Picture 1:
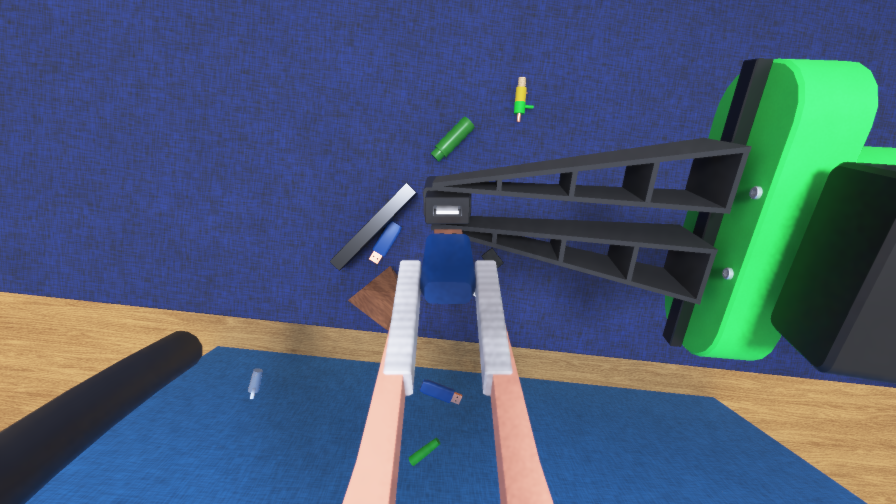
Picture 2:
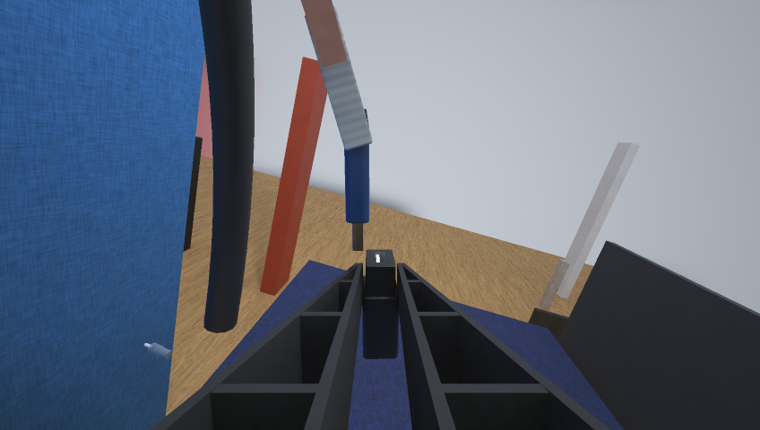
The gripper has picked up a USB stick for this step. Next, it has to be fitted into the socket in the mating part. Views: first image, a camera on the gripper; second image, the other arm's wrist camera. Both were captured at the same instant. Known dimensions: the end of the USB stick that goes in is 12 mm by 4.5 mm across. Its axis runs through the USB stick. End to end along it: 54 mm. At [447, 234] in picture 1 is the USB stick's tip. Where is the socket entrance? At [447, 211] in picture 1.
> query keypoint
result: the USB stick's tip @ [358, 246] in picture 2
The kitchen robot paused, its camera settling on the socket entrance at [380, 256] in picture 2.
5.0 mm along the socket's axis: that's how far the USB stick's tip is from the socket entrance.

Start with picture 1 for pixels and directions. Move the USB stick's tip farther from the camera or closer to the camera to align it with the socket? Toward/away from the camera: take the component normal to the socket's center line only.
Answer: Closer
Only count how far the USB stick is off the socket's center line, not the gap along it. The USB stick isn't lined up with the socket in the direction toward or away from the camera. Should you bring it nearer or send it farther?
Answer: Nearer
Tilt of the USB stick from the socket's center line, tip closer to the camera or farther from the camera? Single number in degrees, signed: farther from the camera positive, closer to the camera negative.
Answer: 0
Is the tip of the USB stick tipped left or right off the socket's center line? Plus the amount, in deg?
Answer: 0°
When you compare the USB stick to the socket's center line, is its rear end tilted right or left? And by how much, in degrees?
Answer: 0°
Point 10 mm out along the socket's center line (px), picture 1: [447, 217]
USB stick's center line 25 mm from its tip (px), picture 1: [447, 256]
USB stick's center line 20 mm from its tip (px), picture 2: [358, 199]
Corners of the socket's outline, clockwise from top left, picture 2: [374, 252], [384, 251], [386, 262], [374, 262]
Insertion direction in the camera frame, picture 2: [0.00, 0.97, 0.23]
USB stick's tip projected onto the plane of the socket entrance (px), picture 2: [358, 257]
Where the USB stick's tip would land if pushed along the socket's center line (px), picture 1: [447, 230]
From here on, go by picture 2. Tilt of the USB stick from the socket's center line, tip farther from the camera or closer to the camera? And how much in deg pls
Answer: 0°
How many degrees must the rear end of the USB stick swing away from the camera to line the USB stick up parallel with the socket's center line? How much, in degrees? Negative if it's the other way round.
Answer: 0
